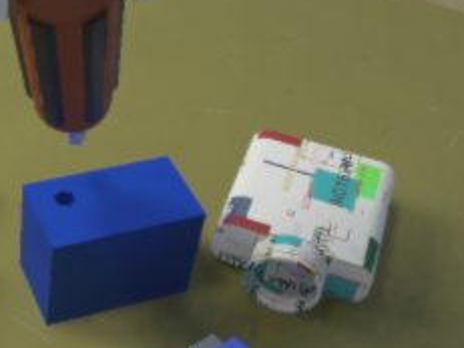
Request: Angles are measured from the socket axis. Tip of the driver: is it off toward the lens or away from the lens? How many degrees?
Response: Away from the lens, 34°
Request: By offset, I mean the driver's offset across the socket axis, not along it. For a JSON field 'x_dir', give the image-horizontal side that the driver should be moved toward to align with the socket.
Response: left
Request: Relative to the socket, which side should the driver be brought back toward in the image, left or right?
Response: Left
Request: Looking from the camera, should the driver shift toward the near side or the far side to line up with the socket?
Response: Near side
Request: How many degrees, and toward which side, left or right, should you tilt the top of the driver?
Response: 3 degrees, right
